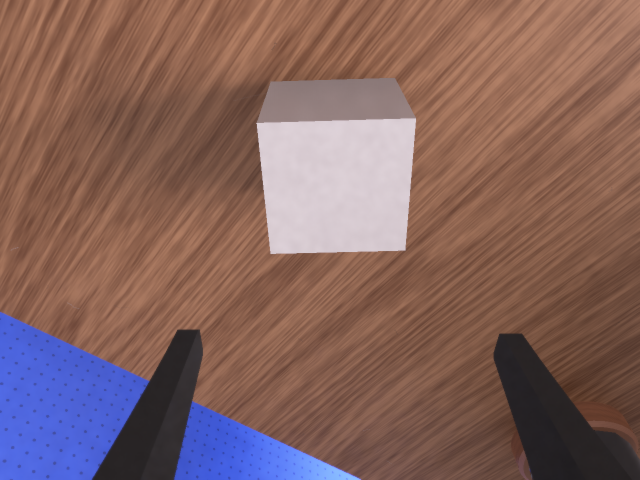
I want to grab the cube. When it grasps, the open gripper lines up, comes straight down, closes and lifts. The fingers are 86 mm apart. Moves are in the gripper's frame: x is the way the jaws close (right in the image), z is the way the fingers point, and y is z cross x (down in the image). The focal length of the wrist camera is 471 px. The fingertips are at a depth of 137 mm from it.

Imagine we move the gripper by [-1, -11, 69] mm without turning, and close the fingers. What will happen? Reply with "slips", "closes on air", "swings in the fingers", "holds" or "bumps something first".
closes on air

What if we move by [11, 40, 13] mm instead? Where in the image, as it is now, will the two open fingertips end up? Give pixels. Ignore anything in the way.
[252, 394] and [490, 397]

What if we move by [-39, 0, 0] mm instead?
[68, 338] and [364, 342]

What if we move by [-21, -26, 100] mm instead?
[195, 131] and [391, 134]

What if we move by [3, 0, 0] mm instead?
[212, 340] and [507, 343]

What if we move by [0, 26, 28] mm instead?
[226, 337] and [457, 339]

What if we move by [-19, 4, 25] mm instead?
[162, 293] and [414, 296]

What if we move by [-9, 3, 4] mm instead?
[173, 338] and [459, 342]
